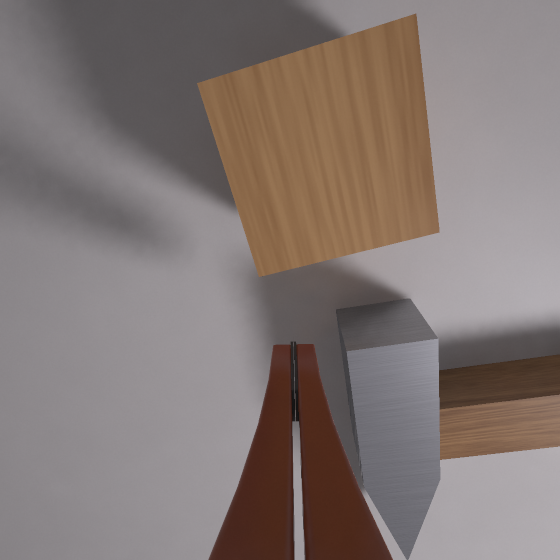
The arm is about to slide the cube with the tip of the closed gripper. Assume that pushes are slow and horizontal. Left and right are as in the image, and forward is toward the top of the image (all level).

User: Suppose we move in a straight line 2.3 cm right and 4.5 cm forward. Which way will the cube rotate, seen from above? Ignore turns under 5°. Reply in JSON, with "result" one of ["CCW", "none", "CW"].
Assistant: {"result": "CCW"}
